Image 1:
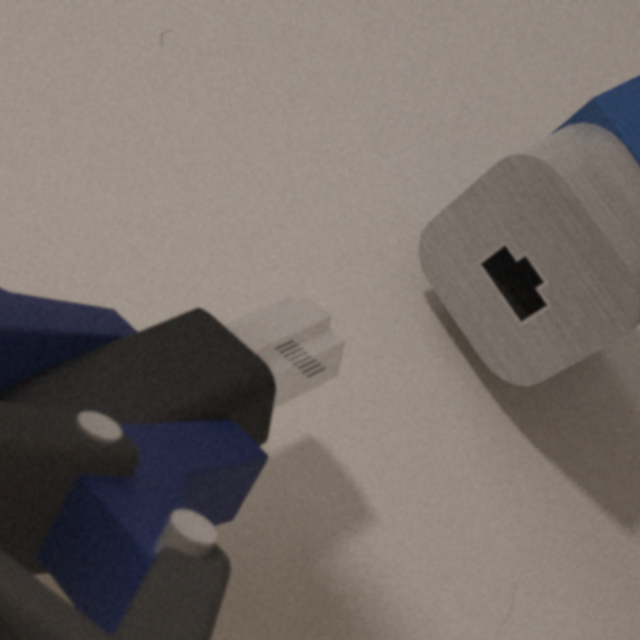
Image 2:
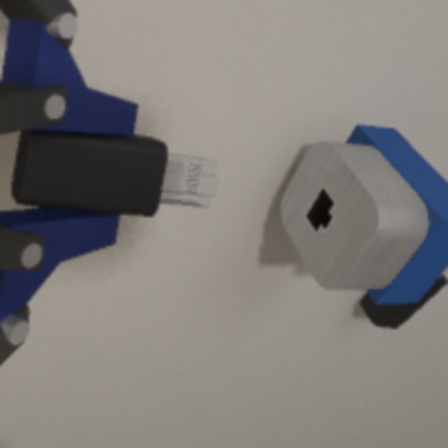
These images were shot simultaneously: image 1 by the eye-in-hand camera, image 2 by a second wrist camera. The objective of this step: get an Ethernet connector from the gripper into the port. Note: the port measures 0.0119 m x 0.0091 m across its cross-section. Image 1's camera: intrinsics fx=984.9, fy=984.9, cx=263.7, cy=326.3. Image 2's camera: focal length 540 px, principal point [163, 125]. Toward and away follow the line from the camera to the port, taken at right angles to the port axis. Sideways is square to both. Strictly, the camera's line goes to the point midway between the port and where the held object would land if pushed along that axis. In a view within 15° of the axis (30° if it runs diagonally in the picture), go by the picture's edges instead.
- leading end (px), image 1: [315, 335]
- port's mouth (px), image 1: [513, 284]
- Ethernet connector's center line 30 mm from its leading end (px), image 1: [139, 418]
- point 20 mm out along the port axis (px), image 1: [436, 332]
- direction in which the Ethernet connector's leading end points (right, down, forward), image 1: [0.76, -0.34, 0.55]
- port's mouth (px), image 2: [319, 209]
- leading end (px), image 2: [207, 182]
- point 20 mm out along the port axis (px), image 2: [260, 207]
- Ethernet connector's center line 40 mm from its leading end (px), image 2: [50, 164]
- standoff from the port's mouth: 40.1 mm
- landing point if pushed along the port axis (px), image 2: [335, 189]
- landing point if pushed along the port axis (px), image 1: [486, 238]
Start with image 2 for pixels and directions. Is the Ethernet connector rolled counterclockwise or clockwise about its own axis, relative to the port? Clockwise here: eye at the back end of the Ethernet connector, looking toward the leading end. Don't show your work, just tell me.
counterclockwise
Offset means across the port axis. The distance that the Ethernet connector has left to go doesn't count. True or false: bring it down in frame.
True
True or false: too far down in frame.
False
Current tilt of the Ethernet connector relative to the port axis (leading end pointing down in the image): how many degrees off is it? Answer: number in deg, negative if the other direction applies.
3
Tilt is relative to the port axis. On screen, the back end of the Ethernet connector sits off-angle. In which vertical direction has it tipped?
Up
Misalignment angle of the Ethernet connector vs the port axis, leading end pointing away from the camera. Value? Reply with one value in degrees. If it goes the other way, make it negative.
3
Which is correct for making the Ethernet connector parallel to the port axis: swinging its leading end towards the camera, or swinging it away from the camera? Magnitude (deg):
towards, 3 deg
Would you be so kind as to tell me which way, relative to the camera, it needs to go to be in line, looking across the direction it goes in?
Away from the camera
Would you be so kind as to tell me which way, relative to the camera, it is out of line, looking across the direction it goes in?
Toward the camera
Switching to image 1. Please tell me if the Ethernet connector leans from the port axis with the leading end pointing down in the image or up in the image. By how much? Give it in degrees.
down, 4 deg
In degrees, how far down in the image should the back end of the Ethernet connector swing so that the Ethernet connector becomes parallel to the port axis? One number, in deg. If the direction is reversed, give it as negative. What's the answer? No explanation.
4
